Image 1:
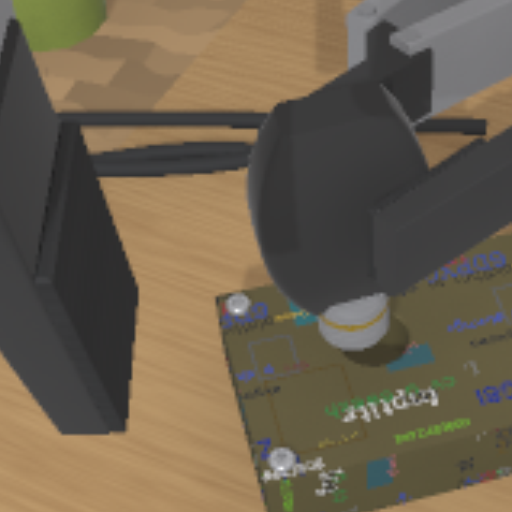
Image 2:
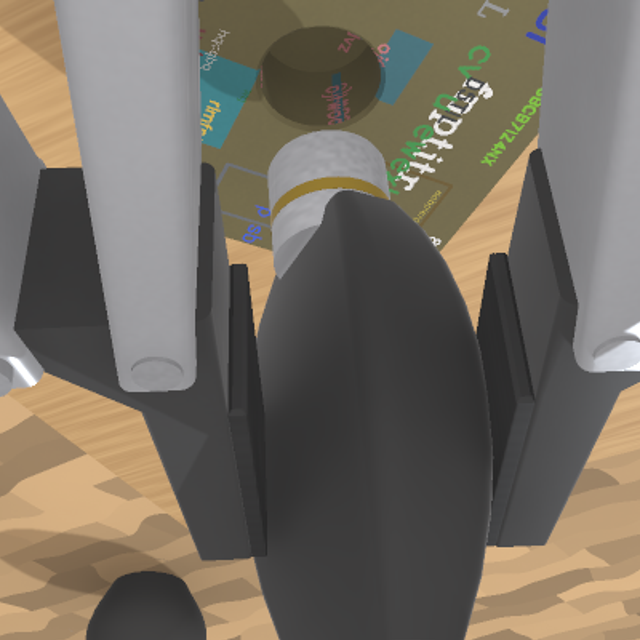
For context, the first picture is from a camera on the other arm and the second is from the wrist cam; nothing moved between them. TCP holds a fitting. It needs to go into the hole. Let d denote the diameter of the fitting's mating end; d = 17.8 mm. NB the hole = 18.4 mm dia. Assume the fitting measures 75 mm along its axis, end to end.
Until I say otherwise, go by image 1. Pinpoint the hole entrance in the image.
(373, 336)

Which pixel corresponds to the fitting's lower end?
(354, 321)

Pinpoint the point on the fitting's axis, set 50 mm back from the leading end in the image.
(339, 189)

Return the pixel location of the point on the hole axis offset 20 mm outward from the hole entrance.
(373, 285)

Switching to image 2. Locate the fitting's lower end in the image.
(326, 170)

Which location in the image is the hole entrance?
(320, 81)

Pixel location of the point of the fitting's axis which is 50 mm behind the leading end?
(359, 473)

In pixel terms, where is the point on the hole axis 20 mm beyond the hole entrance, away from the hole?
(326, 173)

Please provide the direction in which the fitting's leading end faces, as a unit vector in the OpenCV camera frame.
[-0.08, -0.87, 0.49]

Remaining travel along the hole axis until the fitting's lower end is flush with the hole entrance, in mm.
11.9 mm

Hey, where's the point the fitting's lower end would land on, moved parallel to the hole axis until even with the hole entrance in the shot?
(323, 117)

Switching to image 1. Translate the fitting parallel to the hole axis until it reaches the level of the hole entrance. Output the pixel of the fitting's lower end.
(354, 351)

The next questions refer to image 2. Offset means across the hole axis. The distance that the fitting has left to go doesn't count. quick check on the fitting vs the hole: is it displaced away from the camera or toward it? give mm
away from the camera, 6.9 mm

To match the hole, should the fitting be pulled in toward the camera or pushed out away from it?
Pulled in

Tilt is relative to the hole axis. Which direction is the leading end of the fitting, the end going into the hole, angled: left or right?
left

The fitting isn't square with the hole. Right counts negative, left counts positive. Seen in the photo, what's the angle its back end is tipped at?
-2°

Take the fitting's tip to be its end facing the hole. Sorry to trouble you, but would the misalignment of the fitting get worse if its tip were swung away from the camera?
No

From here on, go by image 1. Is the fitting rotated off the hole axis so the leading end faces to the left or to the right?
Right

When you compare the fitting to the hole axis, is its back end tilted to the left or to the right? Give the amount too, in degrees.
Left, 3°
